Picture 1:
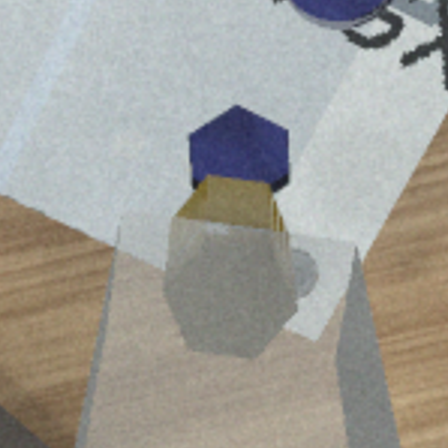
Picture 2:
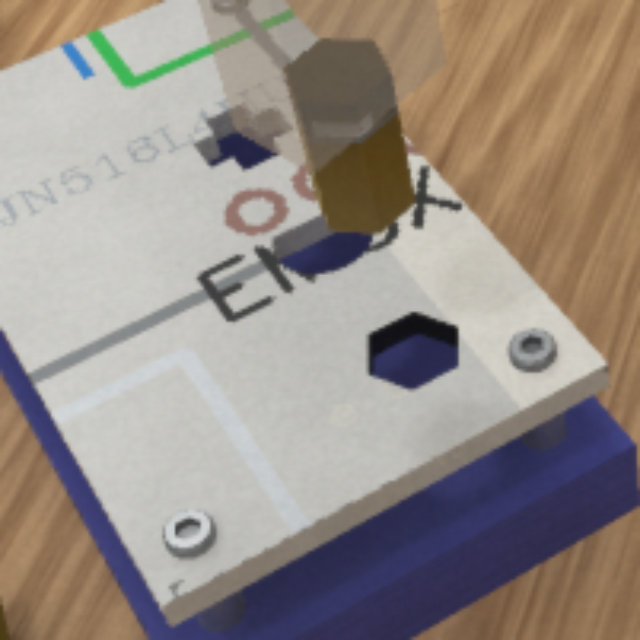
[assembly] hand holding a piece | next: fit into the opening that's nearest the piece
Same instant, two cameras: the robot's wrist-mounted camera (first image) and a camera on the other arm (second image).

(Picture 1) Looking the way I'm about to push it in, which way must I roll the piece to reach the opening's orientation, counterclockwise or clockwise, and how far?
Clockwise, 18.6°.
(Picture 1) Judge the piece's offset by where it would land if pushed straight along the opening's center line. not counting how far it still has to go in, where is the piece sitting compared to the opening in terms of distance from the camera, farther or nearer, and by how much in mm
nearer, 1.1 mm
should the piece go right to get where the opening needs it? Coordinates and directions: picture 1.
yes
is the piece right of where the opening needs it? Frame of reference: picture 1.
no
